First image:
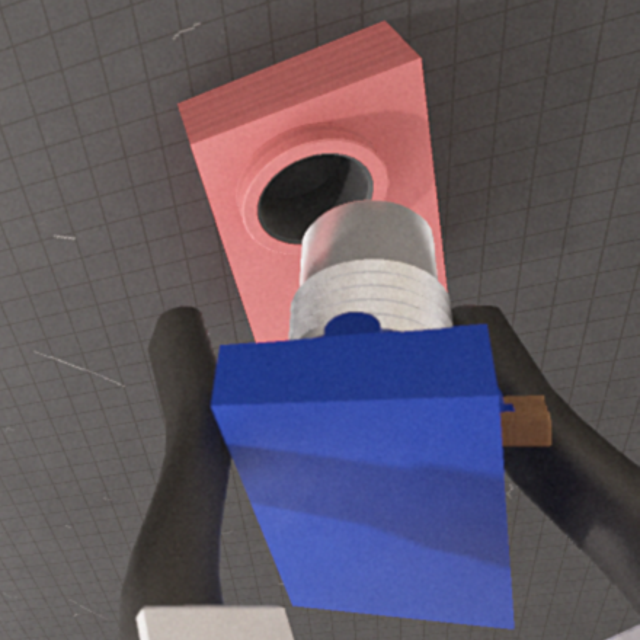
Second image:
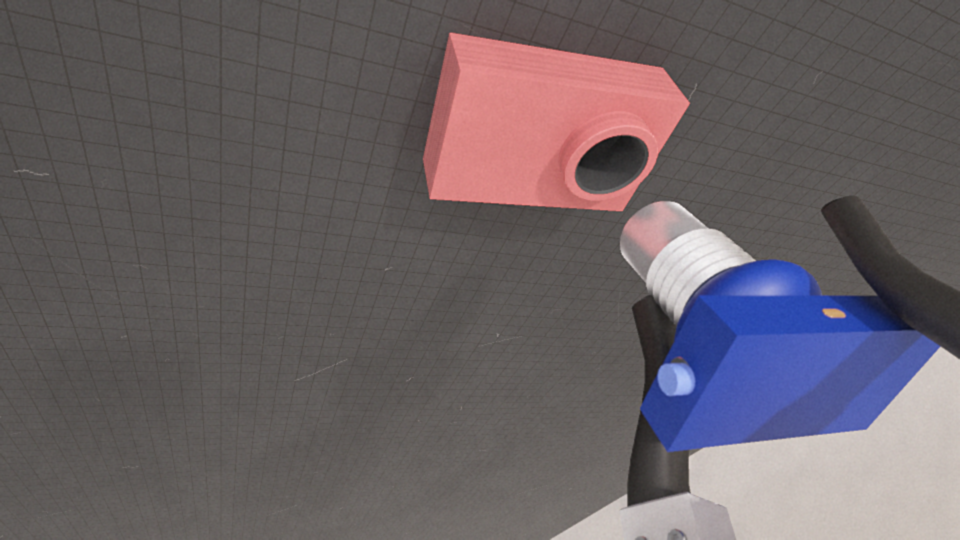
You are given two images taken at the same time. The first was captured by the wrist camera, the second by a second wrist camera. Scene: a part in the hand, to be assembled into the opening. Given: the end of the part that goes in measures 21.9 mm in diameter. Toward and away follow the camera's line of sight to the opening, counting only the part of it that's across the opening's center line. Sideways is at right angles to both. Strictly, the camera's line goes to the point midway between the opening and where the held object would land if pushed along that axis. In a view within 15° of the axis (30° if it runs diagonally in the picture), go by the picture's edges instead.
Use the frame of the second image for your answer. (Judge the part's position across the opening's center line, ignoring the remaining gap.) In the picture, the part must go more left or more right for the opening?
More left
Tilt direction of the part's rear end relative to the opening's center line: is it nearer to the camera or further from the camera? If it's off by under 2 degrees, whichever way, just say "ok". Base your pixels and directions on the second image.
Nearer
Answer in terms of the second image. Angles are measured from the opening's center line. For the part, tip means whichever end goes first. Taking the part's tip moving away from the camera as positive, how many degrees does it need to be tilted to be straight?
-10.9°
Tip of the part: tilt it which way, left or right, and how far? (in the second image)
11.7° to the right
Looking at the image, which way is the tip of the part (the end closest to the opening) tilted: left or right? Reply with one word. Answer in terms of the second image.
left
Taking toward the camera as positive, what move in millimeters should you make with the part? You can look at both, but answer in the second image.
6.6 mm
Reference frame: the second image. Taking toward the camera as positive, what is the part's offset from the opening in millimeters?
-6.6 mm
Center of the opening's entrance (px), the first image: [314, 201]
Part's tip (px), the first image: [365, 243]
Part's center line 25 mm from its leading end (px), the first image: [367, 336]
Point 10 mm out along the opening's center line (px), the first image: [327, 226]
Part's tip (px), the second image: [652, 232]
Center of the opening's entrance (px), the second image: [611, 166]
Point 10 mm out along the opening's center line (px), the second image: [622, 187]
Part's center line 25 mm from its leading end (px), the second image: [702, 281]
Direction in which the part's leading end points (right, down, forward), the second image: [-0.24, -0.56, 0.79]
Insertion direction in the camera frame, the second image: [-0.18, -0.76, 0.62]
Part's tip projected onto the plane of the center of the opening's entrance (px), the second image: [622, 176]
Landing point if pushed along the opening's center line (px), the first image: [326, 174]
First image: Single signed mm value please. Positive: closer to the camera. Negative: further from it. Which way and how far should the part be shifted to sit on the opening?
-5.0
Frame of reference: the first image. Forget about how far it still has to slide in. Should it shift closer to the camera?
No
